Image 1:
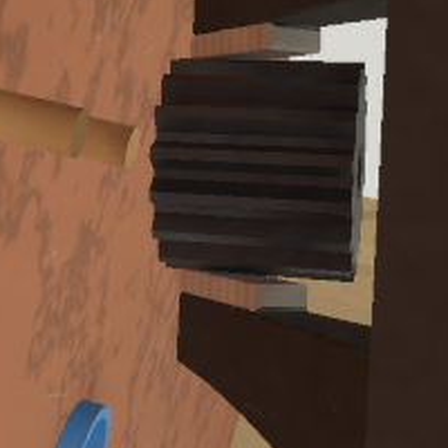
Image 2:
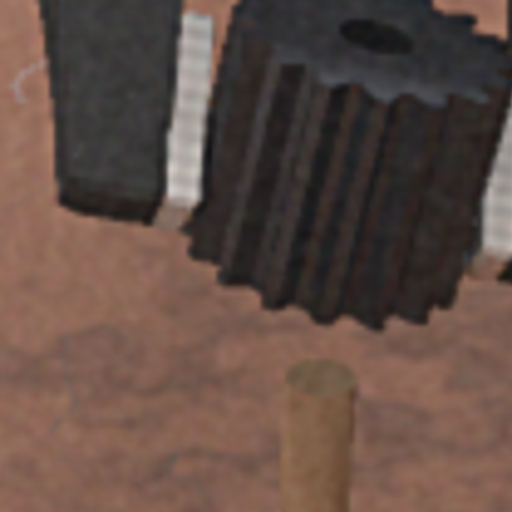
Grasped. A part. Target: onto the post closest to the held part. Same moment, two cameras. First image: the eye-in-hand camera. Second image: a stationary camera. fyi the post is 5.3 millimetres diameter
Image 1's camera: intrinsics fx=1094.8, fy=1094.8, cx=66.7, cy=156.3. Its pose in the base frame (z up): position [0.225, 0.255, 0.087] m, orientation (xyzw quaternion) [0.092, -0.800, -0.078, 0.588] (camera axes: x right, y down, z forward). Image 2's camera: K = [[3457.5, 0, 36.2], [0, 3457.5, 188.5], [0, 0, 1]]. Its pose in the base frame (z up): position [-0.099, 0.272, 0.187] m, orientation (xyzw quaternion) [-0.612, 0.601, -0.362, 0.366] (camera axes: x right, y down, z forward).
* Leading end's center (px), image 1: (173, 162)
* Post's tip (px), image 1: (79, 134)
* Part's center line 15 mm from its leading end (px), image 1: (329, 170)
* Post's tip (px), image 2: (320, 377)
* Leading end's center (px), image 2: (319, 256)
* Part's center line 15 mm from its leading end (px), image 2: (367, 71)
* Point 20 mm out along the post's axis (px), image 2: (332, 134)
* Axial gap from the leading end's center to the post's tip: 10.1 mm
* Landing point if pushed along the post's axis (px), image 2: (313, 377)
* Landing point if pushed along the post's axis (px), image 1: (78, 139)
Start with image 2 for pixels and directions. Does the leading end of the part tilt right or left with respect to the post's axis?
Left
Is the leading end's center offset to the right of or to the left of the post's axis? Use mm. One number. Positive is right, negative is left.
-0.5
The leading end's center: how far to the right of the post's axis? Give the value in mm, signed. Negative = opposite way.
-0.5
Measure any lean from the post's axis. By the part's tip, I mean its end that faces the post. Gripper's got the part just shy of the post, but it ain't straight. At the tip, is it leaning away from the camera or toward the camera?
Toward
